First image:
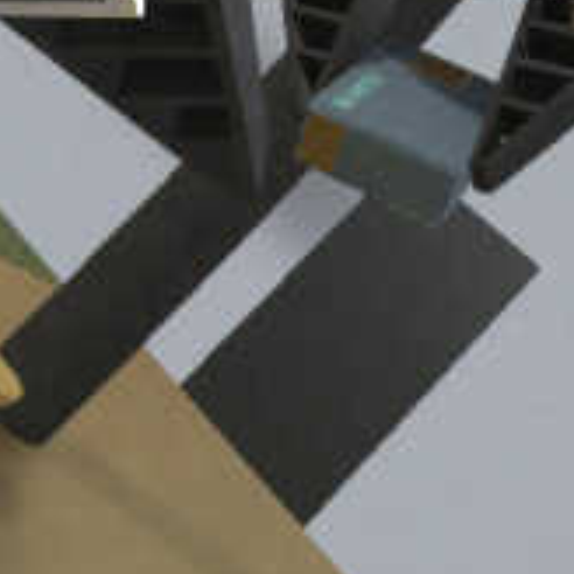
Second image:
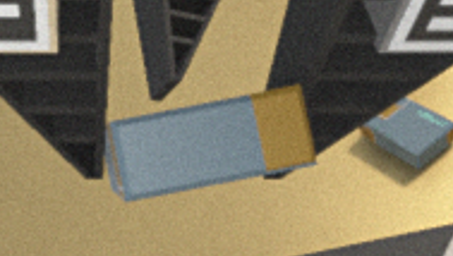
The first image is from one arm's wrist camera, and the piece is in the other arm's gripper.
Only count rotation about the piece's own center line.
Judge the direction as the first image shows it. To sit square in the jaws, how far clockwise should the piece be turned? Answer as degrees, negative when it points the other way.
-11
